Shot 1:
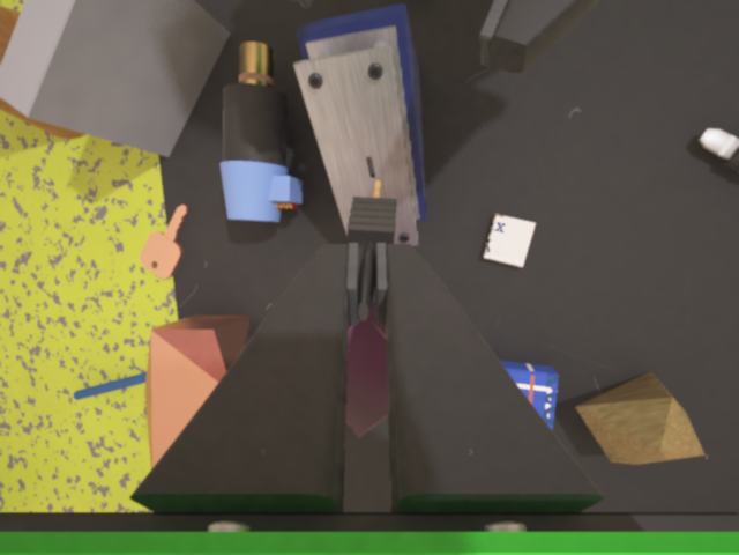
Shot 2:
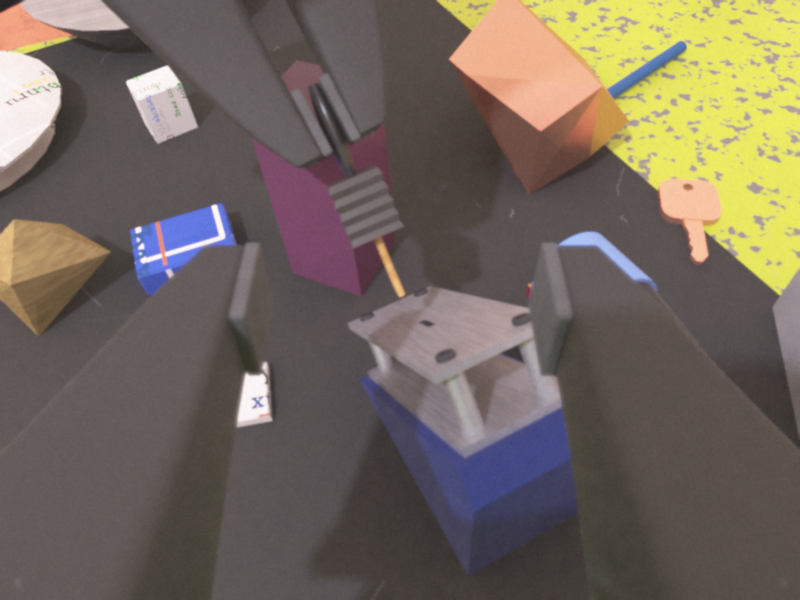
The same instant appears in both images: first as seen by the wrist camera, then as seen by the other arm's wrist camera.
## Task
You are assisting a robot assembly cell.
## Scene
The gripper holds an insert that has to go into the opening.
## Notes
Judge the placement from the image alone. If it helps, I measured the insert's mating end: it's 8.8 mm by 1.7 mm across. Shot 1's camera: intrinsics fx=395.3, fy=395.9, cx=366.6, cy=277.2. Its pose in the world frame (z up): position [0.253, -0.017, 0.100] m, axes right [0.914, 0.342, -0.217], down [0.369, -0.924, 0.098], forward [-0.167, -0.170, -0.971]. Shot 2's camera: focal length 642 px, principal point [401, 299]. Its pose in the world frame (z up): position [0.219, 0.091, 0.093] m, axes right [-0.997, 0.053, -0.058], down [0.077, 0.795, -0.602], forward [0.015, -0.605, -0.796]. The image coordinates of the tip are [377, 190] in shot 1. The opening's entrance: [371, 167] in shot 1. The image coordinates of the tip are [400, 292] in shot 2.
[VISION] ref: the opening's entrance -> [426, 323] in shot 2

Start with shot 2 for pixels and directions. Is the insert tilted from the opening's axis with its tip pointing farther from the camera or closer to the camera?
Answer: Farther
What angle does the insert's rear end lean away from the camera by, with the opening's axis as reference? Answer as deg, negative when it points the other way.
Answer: -3.8
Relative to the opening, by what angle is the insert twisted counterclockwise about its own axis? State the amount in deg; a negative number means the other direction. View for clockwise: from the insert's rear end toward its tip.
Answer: -11.3
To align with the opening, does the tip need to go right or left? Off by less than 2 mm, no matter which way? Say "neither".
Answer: Right
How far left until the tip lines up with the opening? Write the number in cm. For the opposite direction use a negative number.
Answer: -0.36
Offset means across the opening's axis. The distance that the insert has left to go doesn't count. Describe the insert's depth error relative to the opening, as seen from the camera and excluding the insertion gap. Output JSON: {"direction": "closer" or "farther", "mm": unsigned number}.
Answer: {"direction": "farther", "mm": 2.6}
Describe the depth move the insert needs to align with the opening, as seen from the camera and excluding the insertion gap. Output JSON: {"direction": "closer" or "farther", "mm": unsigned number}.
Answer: {"direction": "closer", "mm": 2.6}
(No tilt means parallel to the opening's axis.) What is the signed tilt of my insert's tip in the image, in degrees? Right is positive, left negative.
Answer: 1.6°
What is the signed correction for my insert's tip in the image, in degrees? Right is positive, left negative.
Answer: -1.6°
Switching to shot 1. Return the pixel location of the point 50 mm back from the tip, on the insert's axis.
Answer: [365, 296]
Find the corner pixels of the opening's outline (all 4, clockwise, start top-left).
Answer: [365, 156], [371, 156], [375, 177], [370, 178]
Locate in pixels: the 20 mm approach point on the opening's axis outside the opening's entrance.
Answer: [364, 202]
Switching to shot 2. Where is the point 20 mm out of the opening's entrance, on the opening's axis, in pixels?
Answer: [399, 251]
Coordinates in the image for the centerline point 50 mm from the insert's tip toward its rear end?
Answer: [322, 107]
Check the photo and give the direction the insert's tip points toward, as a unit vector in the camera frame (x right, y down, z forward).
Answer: [0.38, 0.89, 0.27]
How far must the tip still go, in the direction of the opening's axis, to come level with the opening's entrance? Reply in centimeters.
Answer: 0.96 cm
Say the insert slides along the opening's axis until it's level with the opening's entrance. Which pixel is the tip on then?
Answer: [413, 325]
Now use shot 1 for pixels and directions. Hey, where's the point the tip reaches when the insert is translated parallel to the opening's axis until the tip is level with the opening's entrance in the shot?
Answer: [380, 174]
